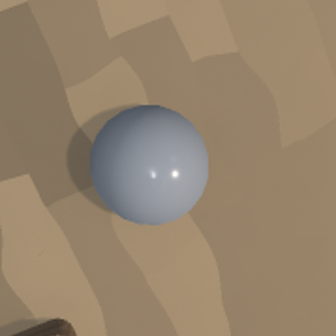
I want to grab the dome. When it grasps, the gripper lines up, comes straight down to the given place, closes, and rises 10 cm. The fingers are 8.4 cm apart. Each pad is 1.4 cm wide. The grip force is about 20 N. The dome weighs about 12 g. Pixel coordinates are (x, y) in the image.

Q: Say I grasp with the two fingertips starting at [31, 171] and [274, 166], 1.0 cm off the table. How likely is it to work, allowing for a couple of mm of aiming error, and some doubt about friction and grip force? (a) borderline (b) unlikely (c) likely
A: a
